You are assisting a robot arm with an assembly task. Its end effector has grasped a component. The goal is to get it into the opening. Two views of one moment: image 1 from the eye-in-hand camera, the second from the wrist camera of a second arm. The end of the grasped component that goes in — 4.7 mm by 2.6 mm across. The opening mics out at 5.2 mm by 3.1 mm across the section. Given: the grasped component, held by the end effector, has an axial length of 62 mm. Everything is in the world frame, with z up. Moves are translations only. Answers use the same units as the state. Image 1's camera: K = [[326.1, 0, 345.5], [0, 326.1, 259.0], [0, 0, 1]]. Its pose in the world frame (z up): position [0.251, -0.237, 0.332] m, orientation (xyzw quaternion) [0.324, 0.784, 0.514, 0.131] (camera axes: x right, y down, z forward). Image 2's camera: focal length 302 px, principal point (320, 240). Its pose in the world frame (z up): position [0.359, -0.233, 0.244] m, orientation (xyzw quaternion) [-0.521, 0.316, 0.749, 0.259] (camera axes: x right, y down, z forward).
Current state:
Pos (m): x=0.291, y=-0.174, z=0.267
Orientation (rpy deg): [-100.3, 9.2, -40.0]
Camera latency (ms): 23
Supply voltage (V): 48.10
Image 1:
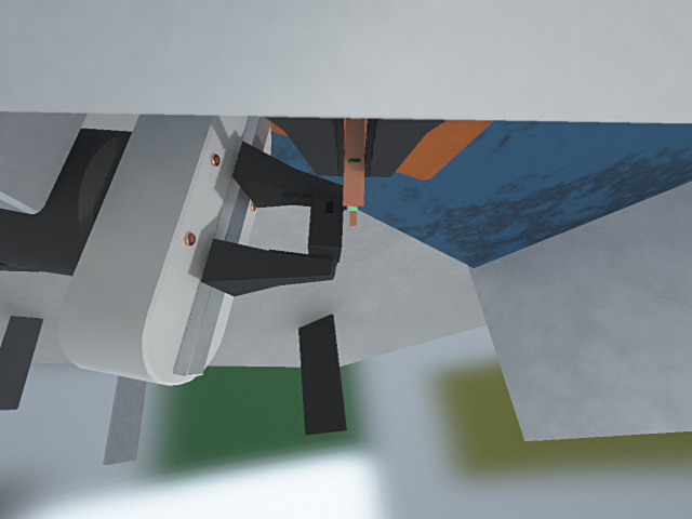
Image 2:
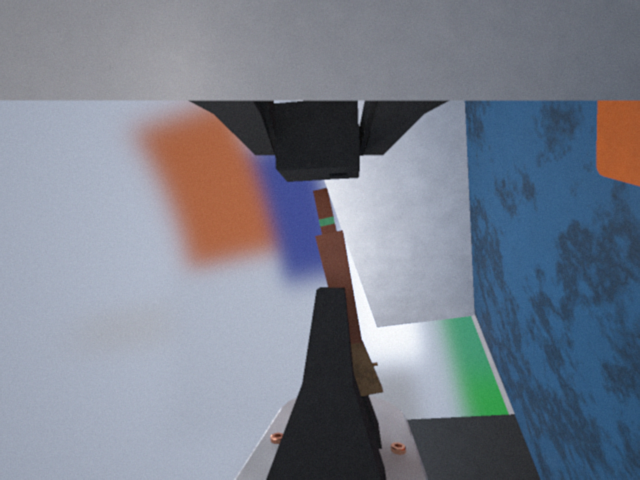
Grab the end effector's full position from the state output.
x=0.291, y=-0.174, z=0.267

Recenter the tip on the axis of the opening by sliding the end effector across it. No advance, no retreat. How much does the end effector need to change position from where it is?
x=0.005, y=-0.007, z=-0.008
